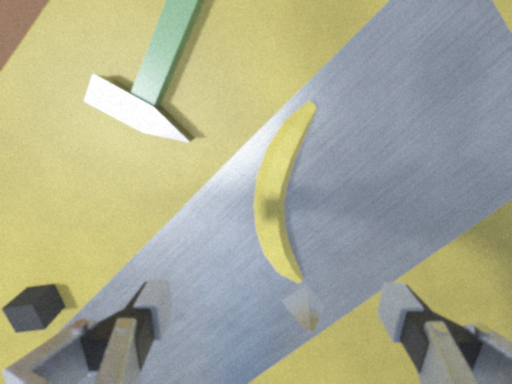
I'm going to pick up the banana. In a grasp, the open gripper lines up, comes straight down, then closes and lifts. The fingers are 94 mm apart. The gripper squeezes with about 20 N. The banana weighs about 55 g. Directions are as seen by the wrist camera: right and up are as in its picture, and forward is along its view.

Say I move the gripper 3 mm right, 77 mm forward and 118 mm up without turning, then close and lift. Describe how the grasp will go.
The fingers miss it, and close on air.

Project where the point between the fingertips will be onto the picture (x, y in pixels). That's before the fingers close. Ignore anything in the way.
(272, 95)

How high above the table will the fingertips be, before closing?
14 mm

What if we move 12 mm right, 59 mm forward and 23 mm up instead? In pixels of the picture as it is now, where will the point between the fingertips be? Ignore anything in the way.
(286, 229)

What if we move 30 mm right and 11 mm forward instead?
(334, 288)

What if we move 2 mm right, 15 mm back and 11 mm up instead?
(284, 283)

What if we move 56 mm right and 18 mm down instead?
(400, 338)
